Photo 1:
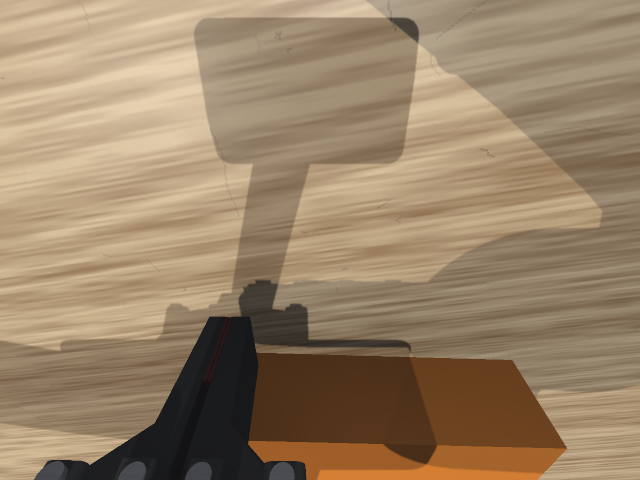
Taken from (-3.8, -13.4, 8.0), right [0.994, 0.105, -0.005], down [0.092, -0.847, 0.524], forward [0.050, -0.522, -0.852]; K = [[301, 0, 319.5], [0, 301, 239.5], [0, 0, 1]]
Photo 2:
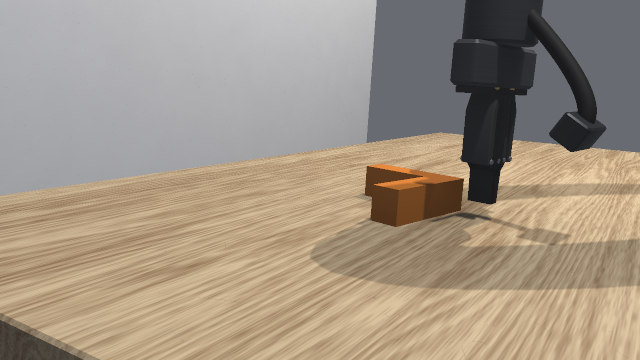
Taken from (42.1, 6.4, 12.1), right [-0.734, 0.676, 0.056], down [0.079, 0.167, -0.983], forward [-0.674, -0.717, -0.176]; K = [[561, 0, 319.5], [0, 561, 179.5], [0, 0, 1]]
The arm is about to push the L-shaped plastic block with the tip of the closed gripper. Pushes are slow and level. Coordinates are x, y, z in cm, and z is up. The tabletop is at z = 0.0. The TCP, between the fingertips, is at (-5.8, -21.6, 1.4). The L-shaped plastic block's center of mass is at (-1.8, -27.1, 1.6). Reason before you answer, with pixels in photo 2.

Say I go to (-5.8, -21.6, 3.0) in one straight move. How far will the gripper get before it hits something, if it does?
Path of the gripper's tip: (481, 201) to (483, 185)
Height above the table: 1.4 cm to 3.0 cm
Nothing is in the way.
Answer: All the way
